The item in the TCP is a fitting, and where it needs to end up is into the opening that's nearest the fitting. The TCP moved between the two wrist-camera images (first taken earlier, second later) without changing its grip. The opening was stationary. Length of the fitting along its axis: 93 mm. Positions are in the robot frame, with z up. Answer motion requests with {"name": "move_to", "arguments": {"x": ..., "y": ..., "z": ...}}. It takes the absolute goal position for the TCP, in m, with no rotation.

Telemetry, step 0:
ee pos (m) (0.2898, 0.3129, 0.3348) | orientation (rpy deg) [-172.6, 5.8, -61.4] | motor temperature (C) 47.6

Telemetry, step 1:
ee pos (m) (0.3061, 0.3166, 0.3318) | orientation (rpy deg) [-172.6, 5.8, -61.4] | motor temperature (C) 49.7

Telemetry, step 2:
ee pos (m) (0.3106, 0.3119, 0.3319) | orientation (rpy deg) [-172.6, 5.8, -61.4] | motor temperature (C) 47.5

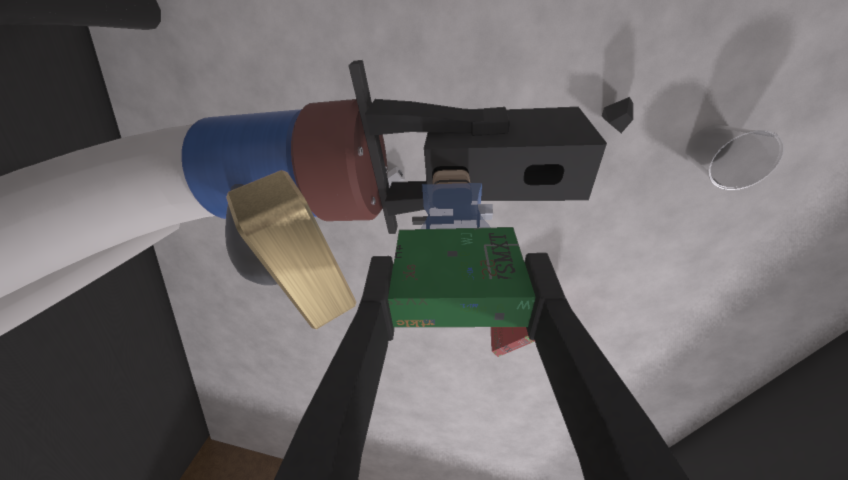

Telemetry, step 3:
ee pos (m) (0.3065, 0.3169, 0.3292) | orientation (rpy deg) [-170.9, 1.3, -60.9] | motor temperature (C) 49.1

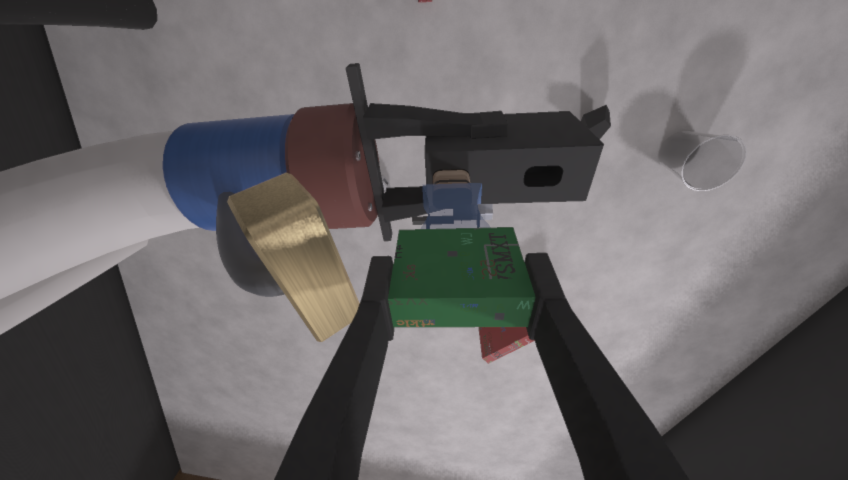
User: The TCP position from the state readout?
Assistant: (0.3065, 0.3169, 0.3292)

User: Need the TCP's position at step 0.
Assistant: (0.2898, 0.3129, 0.3348)

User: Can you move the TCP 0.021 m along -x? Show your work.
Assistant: Now at (0.3065, 0.3169, 0.3292)
Move by (-0.0210, 0.0000, 0.0000)
x: 0.3065 - 0.0210 = 0.2855
y: 0.3169 + 0.0000 = 0.3169
z: 0.3292 + 0.0000 = 0.3292
Answer: {"name": "move_to", "arguments": {"x": 0.2855, "y": 0.3169, "z": 0.3292}}
